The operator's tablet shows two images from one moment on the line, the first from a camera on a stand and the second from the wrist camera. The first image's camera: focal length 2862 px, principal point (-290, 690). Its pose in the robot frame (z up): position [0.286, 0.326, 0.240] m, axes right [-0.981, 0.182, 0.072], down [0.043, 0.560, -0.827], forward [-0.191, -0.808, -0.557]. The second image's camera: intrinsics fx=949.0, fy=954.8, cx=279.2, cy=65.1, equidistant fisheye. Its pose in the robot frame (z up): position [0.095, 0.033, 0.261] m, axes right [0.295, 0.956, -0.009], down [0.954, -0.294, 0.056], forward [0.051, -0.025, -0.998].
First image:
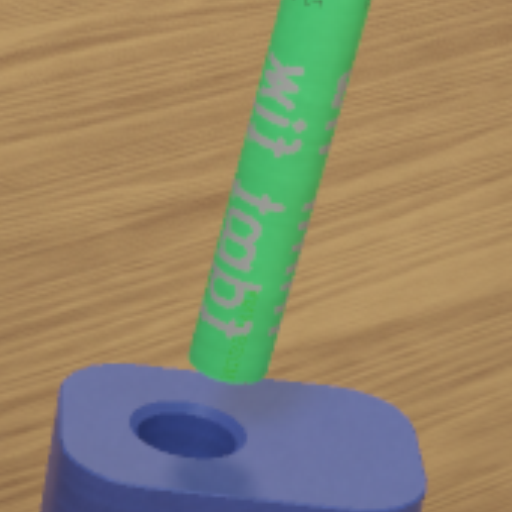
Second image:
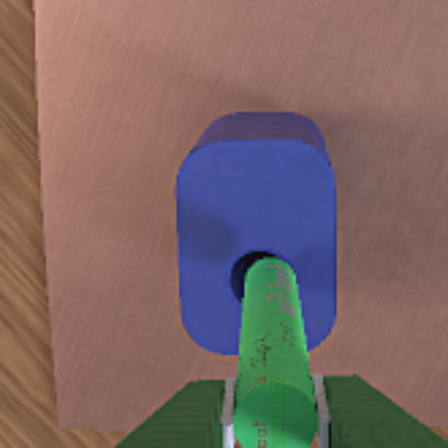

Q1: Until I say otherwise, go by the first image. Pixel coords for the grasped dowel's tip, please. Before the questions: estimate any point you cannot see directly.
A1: (227, 363)
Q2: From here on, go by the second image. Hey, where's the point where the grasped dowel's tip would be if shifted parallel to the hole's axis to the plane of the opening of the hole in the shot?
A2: (271, 267)
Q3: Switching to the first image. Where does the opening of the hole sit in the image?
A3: (188, 429)
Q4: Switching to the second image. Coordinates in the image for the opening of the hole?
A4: (259, 281)
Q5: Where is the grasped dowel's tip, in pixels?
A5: (270, 282)
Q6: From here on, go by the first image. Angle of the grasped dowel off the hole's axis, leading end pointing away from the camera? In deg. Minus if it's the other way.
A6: 1
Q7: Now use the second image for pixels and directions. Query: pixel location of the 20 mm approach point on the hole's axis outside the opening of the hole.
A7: (256, 309)
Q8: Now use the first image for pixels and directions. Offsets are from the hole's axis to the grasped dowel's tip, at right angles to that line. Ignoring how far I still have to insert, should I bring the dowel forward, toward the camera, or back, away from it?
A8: I should bring it back.
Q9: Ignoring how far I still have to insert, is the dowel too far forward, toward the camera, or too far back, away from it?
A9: It's too far forward.
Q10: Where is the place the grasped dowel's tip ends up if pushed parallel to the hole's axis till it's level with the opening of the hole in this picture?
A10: (212, 441)
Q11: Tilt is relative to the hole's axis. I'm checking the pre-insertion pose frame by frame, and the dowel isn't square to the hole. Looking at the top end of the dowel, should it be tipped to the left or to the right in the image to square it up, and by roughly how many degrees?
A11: To the left, about 4°
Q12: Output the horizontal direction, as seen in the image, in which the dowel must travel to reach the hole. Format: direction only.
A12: left
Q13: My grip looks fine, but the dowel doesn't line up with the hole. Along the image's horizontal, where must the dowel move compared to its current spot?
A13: To the left of it.
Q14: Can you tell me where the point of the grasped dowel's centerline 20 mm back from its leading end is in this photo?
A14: (265, 224)
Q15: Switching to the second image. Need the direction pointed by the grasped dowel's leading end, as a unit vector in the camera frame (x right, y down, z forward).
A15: [-0.02, 0.01, 1.00]
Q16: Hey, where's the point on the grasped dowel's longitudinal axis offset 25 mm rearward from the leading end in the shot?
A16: (271, 313)
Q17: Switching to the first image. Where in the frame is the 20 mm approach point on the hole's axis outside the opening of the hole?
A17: (213, 292)
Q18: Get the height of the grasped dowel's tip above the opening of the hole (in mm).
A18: 11.6
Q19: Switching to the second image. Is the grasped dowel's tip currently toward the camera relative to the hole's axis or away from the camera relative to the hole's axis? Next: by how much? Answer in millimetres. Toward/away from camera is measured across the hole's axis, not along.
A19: 3.4 mm toward
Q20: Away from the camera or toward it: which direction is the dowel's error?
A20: Toward the camera.
